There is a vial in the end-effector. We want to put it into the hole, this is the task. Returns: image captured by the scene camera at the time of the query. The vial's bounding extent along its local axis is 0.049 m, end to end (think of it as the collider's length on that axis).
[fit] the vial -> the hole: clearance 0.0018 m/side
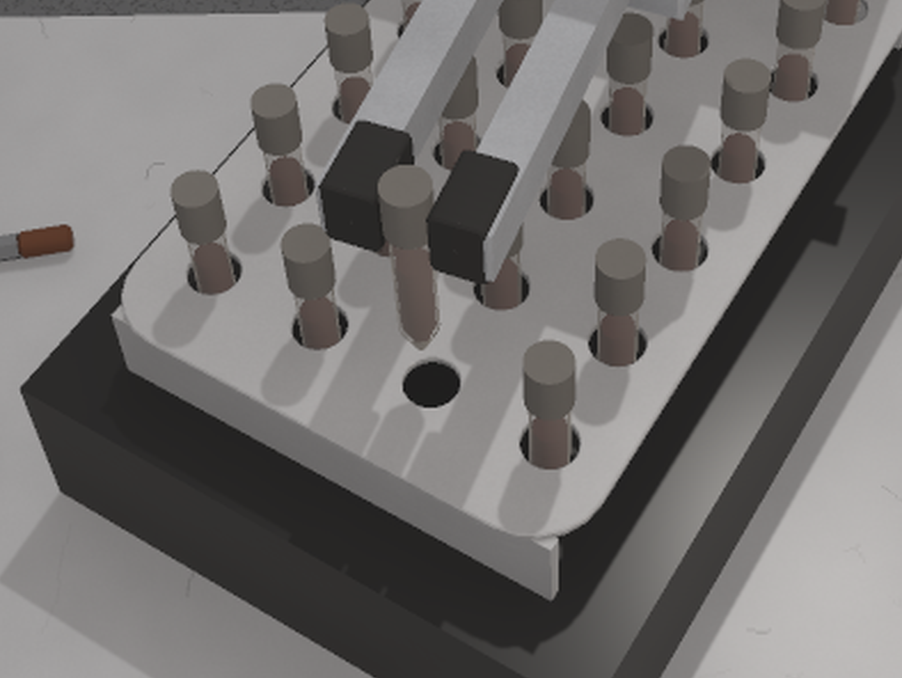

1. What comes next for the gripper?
It's lined up and straight, so guide it straight in.

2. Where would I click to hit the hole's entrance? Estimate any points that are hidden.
(431, 382)

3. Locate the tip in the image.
(421, 346)

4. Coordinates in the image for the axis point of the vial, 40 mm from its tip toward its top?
(408, 218)

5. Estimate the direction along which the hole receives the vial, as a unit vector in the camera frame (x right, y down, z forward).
[0.06, 0.66, 0.75]

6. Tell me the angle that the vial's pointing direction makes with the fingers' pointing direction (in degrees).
90°

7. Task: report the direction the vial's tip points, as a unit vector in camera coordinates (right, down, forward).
[0.06, 0.66, 0.75]

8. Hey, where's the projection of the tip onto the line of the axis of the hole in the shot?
(428, 349)

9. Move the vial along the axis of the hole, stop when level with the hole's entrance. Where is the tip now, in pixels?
(424, 379)

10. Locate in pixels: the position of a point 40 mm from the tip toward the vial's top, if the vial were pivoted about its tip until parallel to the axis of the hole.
(408, 218)
